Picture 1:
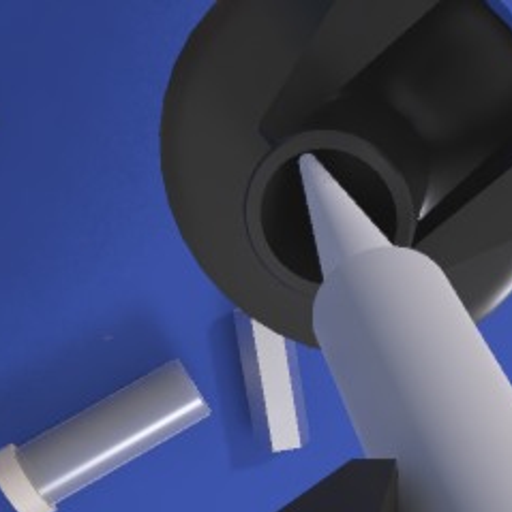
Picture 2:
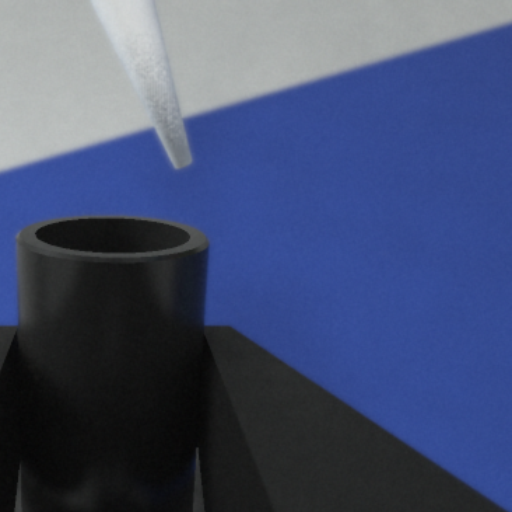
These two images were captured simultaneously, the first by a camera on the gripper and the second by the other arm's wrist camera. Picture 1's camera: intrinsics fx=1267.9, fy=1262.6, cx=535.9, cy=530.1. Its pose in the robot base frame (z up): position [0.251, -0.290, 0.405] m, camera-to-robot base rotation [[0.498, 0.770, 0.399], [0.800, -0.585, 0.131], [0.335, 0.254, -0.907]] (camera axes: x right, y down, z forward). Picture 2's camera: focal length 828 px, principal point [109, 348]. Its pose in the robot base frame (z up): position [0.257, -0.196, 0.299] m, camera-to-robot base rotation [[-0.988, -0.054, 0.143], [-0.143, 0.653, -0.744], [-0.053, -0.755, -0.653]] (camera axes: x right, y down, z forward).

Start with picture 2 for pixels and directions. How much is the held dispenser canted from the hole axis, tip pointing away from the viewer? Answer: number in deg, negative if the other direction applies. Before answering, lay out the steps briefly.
If it were straight, the held dispenser would be seen about 82° from end-on
It's seen about 76° from end-on
Its tail end leans 82 - 76 = 6° toward the viewer, so its tip points away from the viewer
Answer: 6
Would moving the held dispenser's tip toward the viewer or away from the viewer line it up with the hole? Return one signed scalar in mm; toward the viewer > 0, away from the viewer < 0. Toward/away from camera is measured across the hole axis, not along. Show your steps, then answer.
Picture 2: tip at [183, 164], hole at [112, 234]
Picture 1: tip at [307, 161], hole at [328, 218]
Let g be the gap along the axis, d the offset away from picture 2's camera, and s the offset to the right in picture 2
s ≈ 6.8 mm
In picture 2 it looks 6.7 mm out along the axis: 0.97 g + 0.22 d - 0.01 s = 6.7
In picture 1 it looks -4.0 mm out along the axis: 0.24 g + 0.91 d - 0.33 s = -4.0
Solving: g = 7.9 mm, d = -4.0 mm
Answer: -4.0
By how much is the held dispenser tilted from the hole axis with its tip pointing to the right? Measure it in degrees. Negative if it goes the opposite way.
23
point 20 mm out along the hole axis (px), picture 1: [305, 257]
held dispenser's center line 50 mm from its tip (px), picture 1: [433, 410]
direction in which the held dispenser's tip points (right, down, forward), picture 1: [-0.33, -0.62, 0.71]
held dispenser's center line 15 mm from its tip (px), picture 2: [126, 7]
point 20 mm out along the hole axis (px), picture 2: [117, 27]
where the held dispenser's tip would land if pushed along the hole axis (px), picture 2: [179, 244]
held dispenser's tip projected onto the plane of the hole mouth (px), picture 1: [316, 150]
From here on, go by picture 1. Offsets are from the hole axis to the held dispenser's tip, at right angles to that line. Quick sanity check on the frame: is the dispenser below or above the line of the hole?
Above
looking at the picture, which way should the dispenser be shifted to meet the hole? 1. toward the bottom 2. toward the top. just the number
1
